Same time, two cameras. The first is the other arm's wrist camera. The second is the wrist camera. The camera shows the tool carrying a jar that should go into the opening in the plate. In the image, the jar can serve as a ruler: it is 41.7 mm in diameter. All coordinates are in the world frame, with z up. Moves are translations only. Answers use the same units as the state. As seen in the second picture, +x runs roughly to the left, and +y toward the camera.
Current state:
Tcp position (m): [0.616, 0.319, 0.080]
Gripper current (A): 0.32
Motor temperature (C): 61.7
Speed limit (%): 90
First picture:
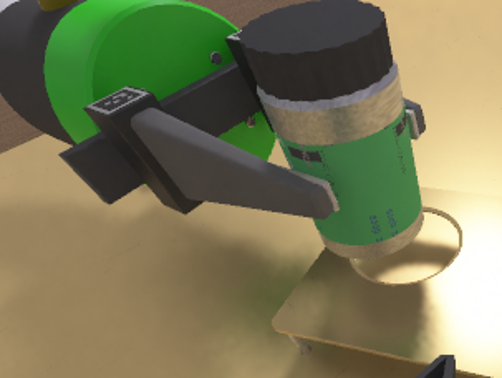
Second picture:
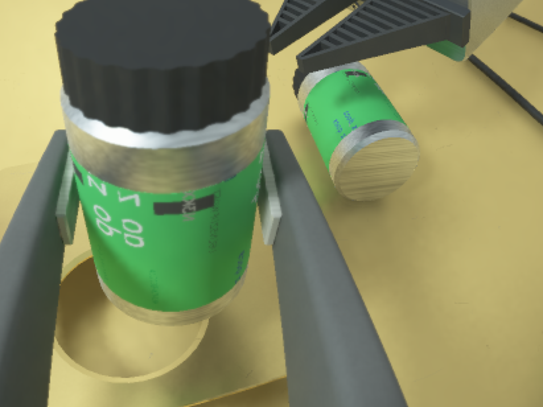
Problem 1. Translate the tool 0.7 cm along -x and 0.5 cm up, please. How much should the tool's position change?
[-0.007, 0.000, 0.005]
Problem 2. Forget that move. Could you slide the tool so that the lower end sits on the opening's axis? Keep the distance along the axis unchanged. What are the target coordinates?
[0.631, 0.318, 0.080]
